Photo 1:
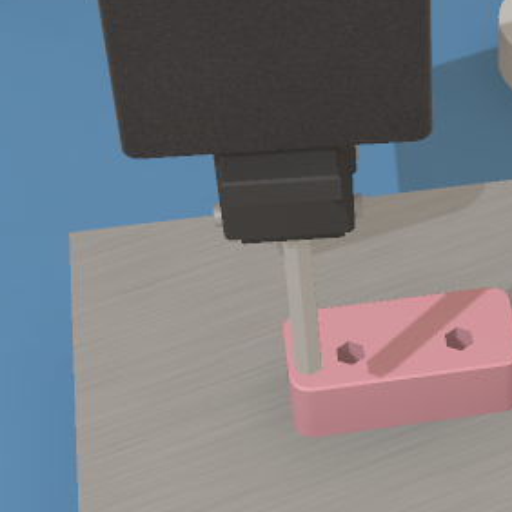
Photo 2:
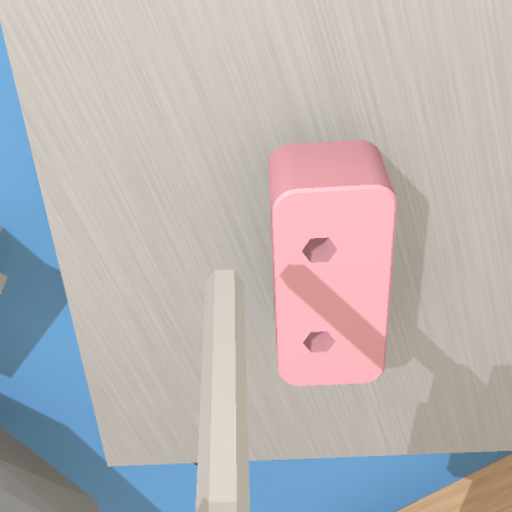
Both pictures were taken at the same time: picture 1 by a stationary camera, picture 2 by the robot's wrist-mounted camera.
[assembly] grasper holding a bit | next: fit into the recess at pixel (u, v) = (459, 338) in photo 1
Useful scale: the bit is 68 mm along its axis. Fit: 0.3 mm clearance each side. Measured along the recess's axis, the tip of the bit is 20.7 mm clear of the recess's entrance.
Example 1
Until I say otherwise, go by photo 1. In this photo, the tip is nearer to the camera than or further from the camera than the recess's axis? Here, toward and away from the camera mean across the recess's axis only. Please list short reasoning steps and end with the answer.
Photo 1: tip at [308, 365], recess at [459, 338]
Photo 2: tip at [224, 281], recess at [319, 342]
Let g be the gap along the axis, d the offset away from photo 1's camera, and s the offset to the right in photo 1
s ≈ -34.5 mm
In photo 1 it looks -5.4 mm out along the axis: 0.63 g + 0.77 d + 0.04 s = -5.4
In photo 2 it looks -14.5 mm across the axis (right is positive): 0.98 d - 0.21 s = -14.5
Solving: g = 20.7 mm, d = -22.2 mm
=> nearer
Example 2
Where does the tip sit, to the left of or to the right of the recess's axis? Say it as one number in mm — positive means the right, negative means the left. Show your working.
Tip at [308, 365], recess at [459, 338]
Gap along the axis ≈ 20.7 mm
Pushed straight in, it lands at [313, 422]
Its miss has a component of 148.9 px to the left
Scale that way ≈ 4.31 px/mm
Offset = 148.9 / 4.31 = 34.5 mm
=> -34.5
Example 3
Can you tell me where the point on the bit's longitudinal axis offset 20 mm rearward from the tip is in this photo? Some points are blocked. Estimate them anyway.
[303, 306]
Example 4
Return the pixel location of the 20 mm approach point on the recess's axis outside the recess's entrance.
[458, 283]
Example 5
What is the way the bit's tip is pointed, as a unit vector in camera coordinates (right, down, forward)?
[-0.02, 0.73, 0.69]
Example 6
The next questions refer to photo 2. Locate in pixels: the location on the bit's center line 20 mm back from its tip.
[223, 369]
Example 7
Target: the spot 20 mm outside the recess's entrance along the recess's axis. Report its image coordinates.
[330, 415]
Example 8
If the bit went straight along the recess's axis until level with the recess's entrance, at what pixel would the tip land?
[224, 211]
